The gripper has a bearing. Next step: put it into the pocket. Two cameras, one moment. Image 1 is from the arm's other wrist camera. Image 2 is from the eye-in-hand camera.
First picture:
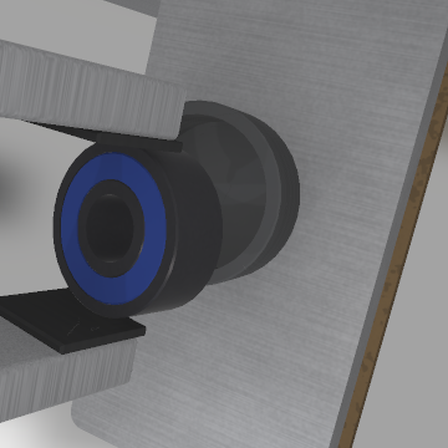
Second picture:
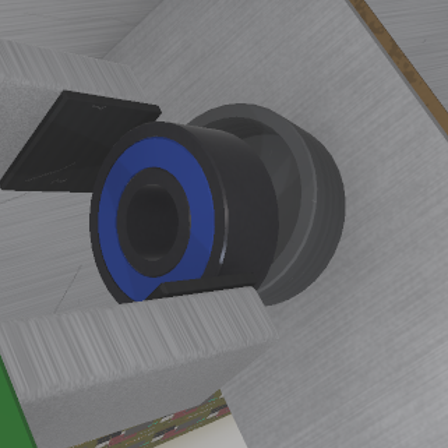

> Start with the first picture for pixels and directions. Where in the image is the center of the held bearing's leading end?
[156, 227]

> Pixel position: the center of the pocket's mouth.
[191, 193]

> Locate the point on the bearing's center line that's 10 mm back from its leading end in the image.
[113, 228]

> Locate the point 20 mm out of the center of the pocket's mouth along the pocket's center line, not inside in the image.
[133, 191]

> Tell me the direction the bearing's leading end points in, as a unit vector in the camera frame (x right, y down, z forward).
[0.59, 0.00, 0.81]

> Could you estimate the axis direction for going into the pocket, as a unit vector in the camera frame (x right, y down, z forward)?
[0.40, -0.03, 0.92]

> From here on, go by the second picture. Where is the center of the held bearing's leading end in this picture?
[205, 222]

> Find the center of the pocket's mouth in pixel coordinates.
[223, 200]

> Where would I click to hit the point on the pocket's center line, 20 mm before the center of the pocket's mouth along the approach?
[148, 174]

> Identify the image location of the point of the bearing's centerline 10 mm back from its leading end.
[156, 222]

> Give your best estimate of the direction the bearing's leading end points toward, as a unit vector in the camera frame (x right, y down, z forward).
[0.60, -0.01, 0.80]

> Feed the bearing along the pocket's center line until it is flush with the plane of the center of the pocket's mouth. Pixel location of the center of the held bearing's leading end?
[238, 231]

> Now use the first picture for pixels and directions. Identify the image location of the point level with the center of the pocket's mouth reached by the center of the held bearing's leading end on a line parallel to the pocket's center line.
[182, 226]

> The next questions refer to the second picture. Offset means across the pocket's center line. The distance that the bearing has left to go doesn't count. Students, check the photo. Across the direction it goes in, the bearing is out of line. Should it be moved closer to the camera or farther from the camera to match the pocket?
Farther

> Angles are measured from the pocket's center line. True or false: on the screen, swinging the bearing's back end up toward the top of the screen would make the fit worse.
False

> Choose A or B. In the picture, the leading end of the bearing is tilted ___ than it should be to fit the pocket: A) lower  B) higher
B

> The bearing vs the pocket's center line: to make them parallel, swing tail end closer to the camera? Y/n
yes

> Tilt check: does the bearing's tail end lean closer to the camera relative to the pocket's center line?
no
